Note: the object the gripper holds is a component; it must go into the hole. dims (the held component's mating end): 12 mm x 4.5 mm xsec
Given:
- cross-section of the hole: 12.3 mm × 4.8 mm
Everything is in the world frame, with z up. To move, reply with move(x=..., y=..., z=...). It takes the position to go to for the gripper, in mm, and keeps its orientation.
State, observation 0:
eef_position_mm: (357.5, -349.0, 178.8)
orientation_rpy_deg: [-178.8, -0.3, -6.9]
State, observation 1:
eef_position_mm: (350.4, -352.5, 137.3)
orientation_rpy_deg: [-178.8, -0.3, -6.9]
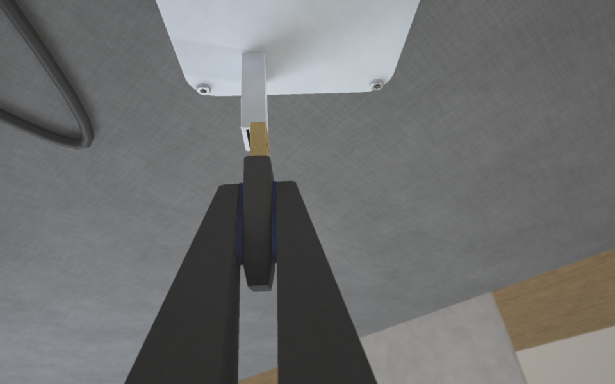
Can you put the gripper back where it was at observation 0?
move(x=357.5, y=-349.0, z=178.8)
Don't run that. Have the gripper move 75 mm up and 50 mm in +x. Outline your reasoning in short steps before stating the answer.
Now at (350.4, -352.5, 137.3)
Move by (50.0, 0.0, 75.0)
x: 350.4 + 50.0 = 400.4
y: -352.5 + 0.0 = -352.5
z: 137.3 + 75.0 = 212.3
Answer: move(x=400.4, y=-352.5, z=212.3)
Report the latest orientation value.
[-178.8, -0.3, -6.9]
